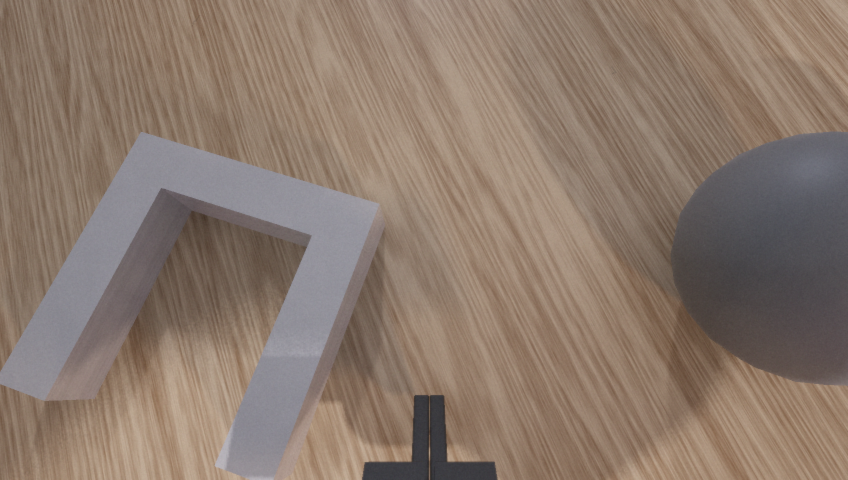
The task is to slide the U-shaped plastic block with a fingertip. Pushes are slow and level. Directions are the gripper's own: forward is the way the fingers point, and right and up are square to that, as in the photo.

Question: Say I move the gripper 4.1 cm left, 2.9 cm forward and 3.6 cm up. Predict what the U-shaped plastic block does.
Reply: It slides, and turns counterclockwise by about 10° (seen from above).

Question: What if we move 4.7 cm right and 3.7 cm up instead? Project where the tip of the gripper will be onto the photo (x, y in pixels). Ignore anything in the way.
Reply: [594, 312]

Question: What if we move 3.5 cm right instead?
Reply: [542, 417]
